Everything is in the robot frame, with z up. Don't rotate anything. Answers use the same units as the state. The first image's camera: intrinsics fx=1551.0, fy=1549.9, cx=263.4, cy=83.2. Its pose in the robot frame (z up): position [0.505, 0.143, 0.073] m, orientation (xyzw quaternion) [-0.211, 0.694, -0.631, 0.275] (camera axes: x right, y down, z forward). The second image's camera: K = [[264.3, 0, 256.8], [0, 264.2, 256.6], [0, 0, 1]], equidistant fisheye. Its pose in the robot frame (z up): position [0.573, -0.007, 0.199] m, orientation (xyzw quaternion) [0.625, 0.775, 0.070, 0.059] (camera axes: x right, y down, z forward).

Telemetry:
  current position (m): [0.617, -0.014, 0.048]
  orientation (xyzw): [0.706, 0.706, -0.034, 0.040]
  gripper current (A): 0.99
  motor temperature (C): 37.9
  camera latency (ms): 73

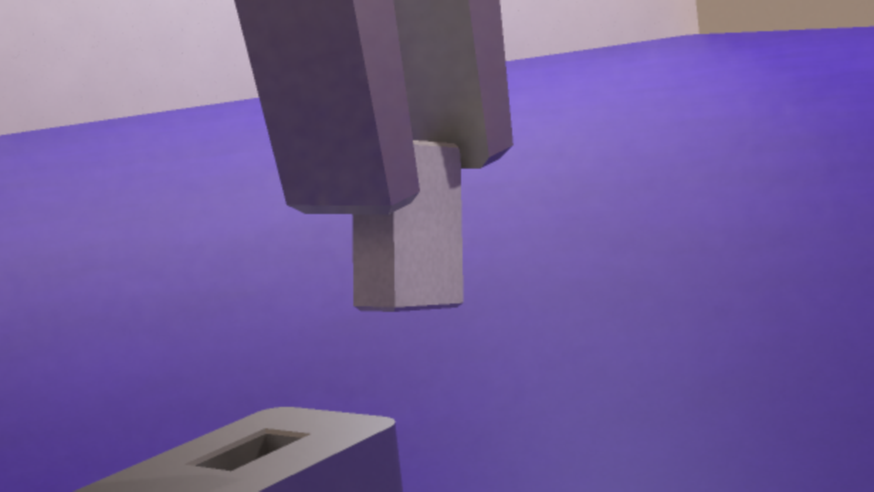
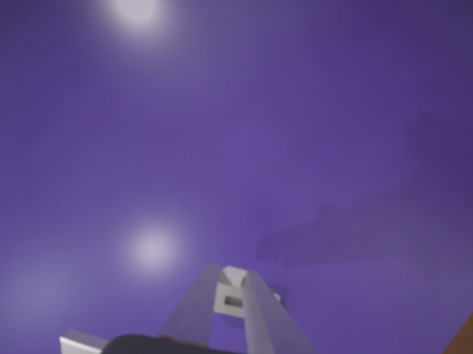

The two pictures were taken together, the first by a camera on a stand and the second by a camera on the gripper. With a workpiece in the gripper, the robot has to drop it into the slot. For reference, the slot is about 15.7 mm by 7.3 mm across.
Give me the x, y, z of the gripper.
[0.617, -0.014, 0.048]
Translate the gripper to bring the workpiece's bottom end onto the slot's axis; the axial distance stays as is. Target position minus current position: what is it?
[0.028, 0.002, 0.000]
